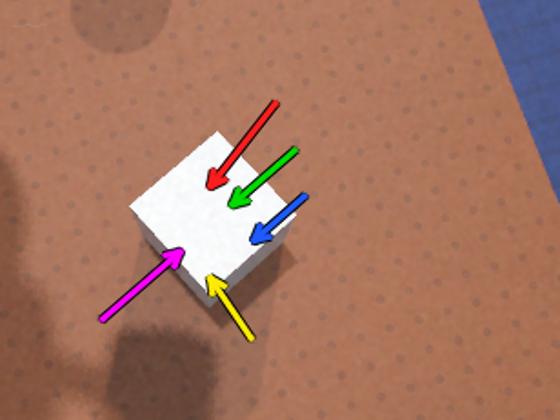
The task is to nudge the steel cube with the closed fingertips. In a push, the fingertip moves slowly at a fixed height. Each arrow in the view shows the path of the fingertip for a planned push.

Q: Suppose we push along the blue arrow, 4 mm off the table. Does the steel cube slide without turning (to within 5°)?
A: No.
